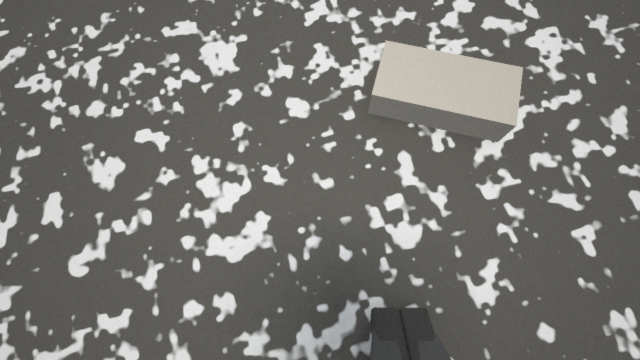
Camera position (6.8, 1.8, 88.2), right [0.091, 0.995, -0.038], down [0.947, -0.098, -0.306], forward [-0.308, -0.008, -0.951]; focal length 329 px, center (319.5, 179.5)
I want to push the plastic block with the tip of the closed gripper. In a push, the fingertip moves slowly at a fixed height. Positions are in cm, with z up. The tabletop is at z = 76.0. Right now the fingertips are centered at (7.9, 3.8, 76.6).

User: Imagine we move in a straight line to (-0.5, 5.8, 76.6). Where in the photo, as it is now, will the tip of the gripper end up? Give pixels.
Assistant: (414, 87)

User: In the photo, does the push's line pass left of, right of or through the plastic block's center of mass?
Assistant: Left of it

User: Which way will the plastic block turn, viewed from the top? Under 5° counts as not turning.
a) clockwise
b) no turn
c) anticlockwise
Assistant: a

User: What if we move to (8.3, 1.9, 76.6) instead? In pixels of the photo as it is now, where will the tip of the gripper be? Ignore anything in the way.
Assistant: (339, 332)

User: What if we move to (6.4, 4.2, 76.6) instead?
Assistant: (400, 267)

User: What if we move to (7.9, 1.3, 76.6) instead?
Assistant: (319, 323)
